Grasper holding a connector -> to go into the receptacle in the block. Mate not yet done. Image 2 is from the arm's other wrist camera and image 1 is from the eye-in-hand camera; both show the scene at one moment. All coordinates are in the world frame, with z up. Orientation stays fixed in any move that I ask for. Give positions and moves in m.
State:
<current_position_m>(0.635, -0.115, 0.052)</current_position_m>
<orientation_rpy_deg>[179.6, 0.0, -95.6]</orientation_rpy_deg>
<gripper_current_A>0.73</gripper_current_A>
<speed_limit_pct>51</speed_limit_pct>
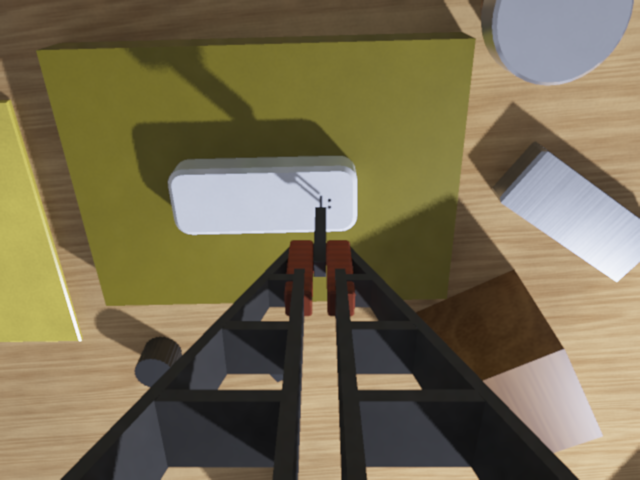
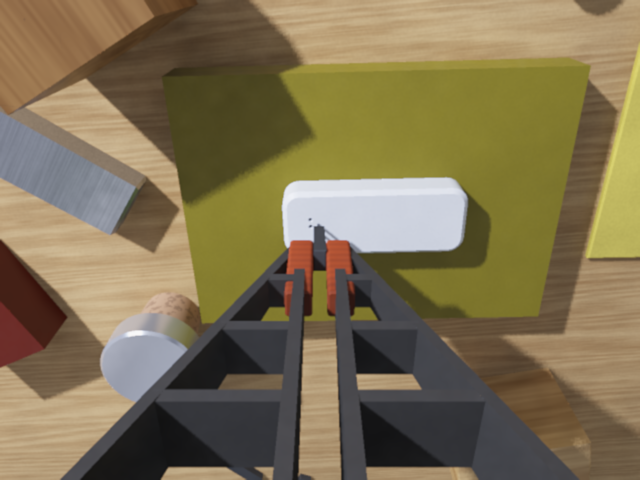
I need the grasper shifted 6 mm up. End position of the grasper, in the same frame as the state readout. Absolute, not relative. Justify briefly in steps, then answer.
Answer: Now at (0.635, -0.115, 0.052)
Move by (0.000, 0.000, 0.006)
x: 0.635 + 0.000 = 0.635
y: -0.115 + 0.000 = -0.115
z: 0.052 + 0.006 = 0.058
=> (0.635, -0.115, 0.058)
